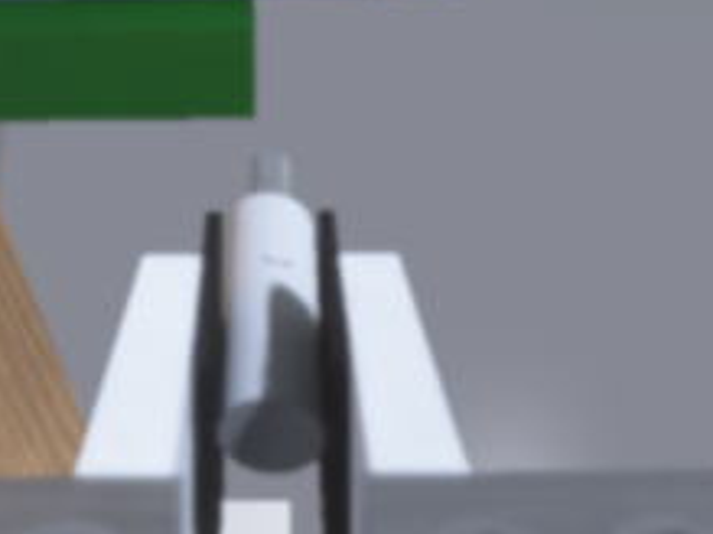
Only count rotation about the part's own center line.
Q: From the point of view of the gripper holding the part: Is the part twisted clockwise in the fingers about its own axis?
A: yes
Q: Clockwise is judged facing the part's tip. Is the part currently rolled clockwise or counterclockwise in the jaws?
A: counterclockwise
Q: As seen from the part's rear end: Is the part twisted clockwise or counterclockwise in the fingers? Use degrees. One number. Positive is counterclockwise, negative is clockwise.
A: -13
